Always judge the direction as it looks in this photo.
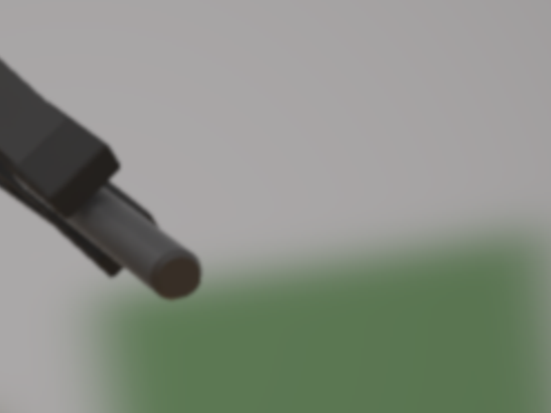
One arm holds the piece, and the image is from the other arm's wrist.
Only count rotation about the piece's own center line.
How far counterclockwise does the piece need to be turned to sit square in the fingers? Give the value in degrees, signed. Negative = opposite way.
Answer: -14.1
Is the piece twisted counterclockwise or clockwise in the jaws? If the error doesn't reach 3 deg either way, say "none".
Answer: counterclockwise
